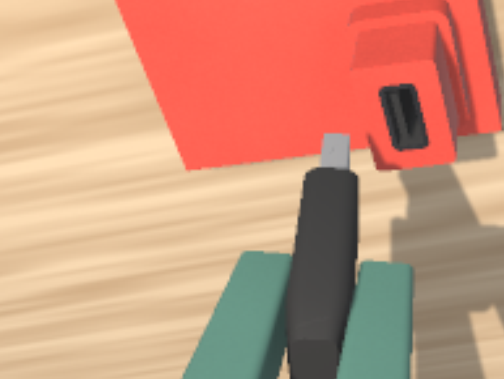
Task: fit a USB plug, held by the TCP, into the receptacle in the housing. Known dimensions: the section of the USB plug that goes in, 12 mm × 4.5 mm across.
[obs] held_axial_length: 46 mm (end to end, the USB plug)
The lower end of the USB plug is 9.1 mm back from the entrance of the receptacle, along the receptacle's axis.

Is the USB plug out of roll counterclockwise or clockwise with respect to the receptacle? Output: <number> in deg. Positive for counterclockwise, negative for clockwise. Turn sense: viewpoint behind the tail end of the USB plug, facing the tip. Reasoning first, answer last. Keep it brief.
Across its tip, its midline runs from [323, 160] to [350, 161]
Matched to the receptacle, that would run from [324, 162] to [350, 158]
So it's rolled about 14° clockwise
Final answer: -14

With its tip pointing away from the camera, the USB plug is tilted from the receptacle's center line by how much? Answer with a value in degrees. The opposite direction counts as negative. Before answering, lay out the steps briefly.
If it were straight, the USB plug would be seen about 39° from end-on
It's seen about 39° from end-on
Its tail end leans 39 - 39 = 0°
Final answer: 0

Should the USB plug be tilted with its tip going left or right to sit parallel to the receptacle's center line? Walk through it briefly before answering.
Tip at [337, 160]
30 mm back along its center line: [323, 287]
If it were straight, that would be at [313, 285]
The difference has a component of 9.9 px right
At about 6.77 px/mm, that's 9.9 / 6.77 = 1.5 mm
Its tail end leans asin(1.5 / 30) = 3° that way, so its tip points left
Final answer: right

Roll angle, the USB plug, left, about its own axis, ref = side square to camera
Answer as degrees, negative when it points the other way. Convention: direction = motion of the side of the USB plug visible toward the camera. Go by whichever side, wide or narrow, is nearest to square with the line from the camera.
+5

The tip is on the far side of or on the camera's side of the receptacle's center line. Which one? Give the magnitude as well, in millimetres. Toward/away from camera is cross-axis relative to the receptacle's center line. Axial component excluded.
4.4 mm to the far side

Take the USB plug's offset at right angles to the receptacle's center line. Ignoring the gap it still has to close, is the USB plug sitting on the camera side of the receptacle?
No

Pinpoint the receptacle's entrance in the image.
[404, 117]

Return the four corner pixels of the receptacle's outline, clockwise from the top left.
[383, 91], [410, 87], [424, 143], [398, 146]

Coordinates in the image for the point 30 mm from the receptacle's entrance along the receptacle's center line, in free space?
[391, 231]

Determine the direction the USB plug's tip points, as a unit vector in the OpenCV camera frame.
[-0.03, -0.61, 0.79]

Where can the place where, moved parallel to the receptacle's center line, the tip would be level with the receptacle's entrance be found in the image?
[343, 129]
